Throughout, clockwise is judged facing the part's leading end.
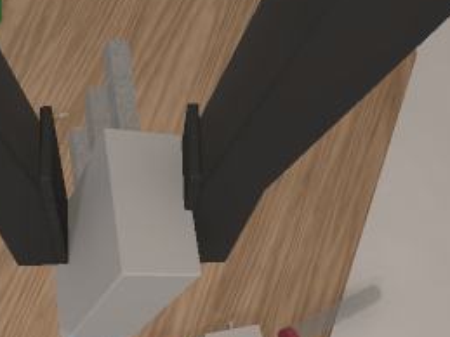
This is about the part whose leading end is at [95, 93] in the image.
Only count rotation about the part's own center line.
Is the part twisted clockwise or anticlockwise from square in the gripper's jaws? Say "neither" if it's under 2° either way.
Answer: Anticlockwise
